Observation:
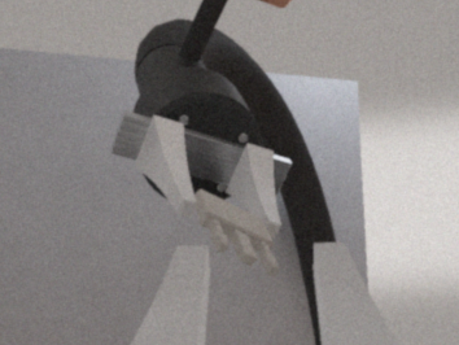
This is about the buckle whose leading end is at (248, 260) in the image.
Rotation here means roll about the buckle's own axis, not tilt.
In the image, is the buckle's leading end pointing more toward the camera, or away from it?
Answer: toward
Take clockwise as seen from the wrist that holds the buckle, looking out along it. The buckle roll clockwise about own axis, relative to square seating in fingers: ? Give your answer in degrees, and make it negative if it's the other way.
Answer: -11
